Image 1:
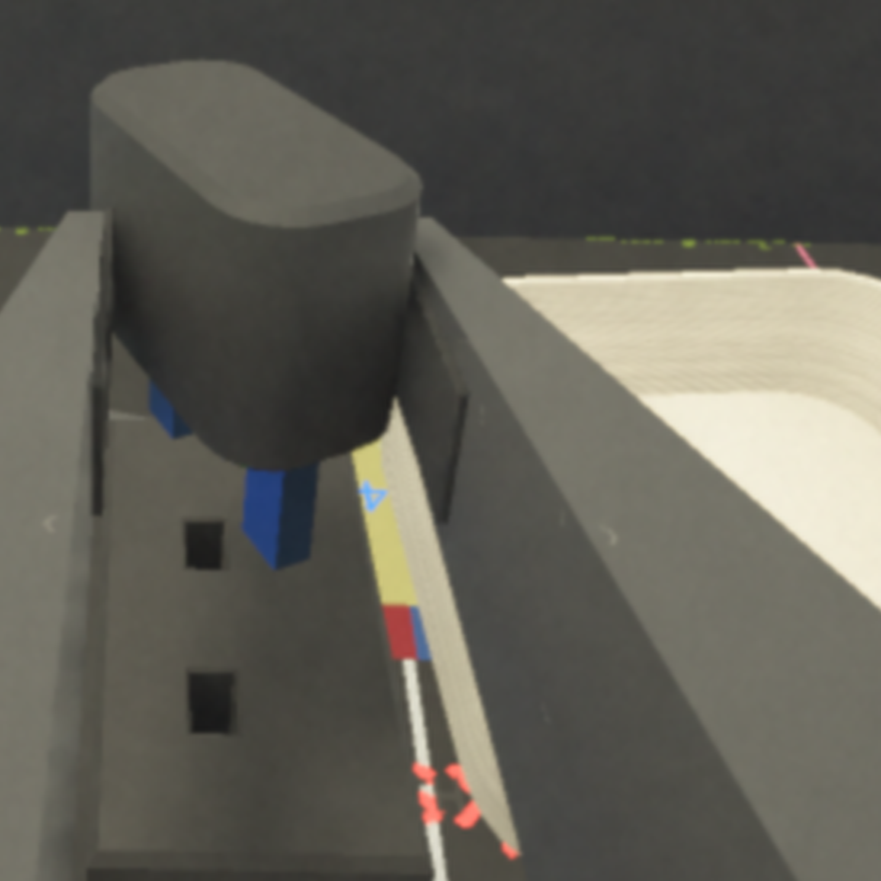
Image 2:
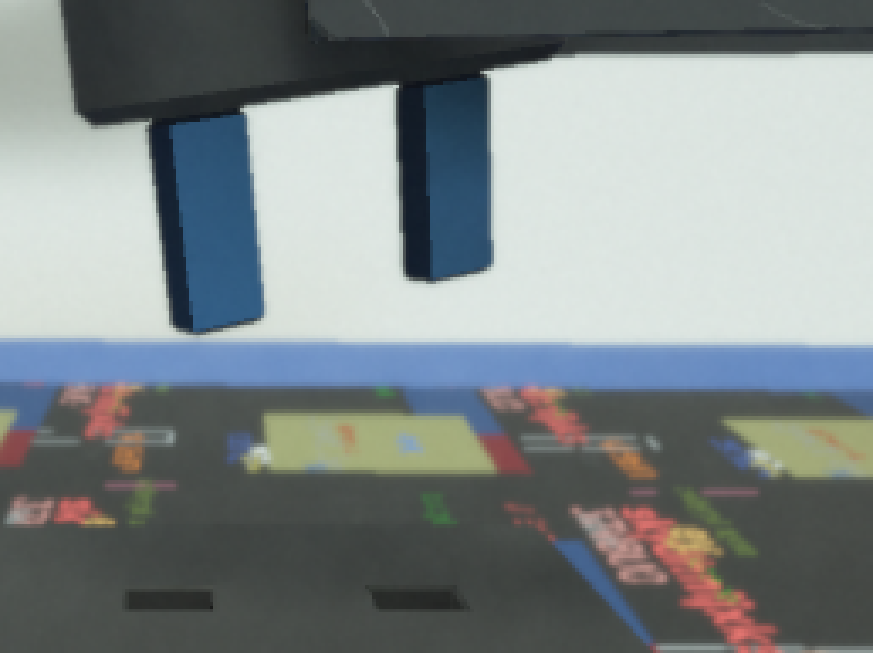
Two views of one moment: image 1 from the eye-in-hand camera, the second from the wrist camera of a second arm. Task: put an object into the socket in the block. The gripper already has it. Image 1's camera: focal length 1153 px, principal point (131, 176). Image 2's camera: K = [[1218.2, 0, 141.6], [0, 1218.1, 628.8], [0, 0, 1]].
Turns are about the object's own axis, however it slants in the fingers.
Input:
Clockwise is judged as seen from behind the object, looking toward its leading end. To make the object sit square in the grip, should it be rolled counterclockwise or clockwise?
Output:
clockwise

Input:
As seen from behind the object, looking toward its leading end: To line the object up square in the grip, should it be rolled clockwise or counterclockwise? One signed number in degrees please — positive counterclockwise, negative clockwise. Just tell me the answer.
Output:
-25
